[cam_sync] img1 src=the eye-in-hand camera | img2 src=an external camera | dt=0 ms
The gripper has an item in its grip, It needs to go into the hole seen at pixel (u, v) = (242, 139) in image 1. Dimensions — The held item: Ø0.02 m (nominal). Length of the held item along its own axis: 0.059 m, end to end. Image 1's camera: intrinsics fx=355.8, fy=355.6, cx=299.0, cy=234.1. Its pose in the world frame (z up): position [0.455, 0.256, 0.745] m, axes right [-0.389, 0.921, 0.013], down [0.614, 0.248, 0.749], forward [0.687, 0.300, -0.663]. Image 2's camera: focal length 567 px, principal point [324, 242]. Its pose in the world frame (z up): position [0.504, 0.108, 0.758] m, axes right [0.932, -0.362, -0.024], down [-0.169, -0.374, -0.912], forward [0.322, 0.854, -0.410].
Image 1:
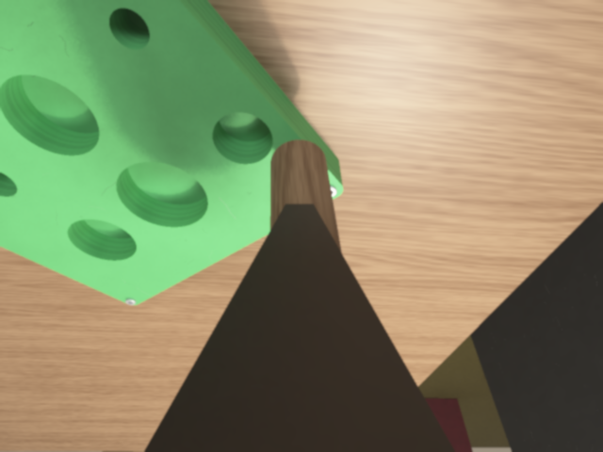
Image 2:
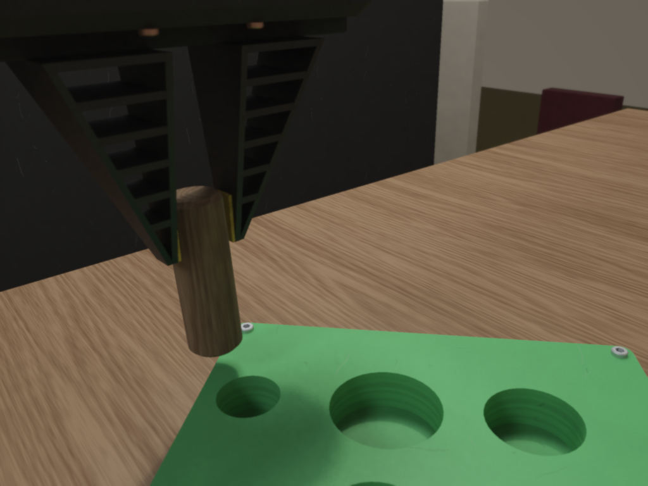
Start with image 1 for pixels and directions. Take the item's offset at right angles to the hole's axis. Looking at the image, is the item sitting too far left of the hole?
No

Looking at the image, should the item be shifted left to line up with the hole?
Yes

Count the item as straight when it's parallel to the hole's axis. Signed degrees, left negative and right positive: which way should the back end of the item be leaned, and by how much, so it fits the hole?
-2.0°

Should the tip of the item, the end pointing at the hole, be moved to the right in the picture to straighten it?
Yes
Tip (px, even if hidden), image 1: [298, 161]
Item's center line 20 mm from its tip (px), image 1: [301, 197]
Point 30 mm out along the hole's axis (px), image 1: [234, 193]
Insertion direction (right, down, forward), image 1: [-0.01, -0.75, 0.66]
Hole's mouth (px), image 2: [248, 395]
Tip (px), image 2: [216, 344]
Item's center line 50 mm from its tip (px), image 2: [195, 218]
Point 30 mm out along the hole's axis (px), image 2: [241, 322]
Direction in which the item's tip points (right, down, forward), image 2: [0.06, 0.92, 0.40]
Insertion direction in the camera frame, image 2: [0.02, 0.91, 0.41]
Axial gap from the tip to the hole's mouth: 1.07 cm
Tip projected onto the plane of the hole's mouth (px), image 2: [219, 368]
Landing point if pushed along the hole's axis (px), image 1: [297, 143]

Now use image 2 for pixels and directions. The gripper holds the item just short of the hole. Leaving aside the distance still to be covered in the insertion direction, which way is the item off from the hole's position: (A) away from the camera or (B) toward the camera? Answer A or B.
A

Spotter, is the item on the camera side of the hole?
No

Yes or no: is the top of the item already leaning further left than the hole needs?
yes

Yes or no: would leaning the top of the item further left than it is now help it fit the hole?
no
